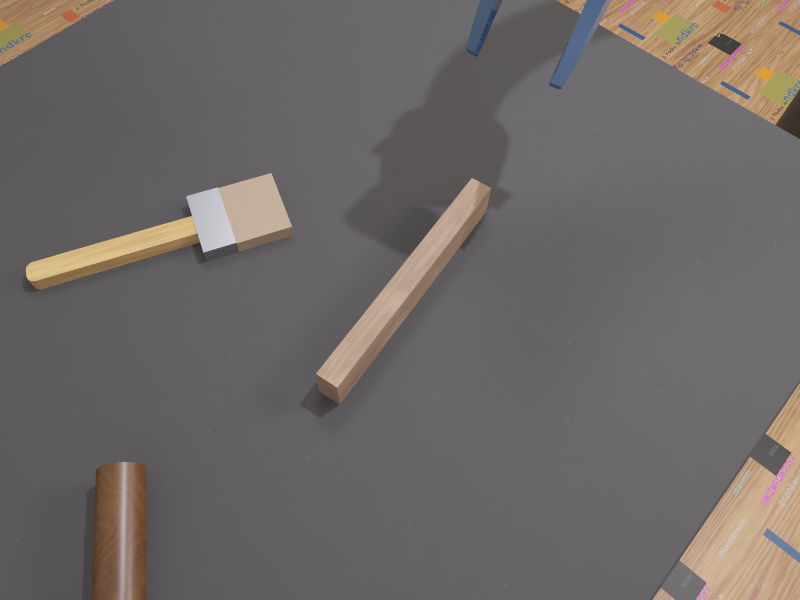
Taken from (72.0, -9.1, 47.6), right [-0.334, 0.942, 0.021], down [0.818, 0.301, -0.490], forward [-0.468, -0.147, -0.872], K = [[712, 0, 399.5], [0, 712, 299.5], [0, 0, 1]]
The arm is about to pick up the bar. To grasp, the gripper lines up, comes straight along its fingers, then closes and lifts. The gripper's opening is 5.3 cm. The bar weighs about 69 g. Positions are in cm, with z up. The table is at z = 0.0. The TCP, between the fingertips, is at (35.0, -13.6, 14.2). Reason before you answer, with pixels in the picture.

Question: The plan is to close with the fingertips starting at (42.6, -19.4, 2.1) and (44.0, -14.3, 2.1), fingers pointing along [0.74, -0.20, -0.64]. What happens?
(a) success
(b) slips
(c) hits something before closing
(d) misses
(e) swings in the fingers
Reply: Open fingertips: (389, 237) and (446, 270)
Their height above the table: 2.1 cm
Way in: clear.
The fingers overlap it by 2.1 cm from their tips.
Width at the pads: 1.9 cm
Once gripped, the pads press on it head-on.
Weight: about 69 g
Center of mass: (409, 284)
The pads can hold that.
Answer: a
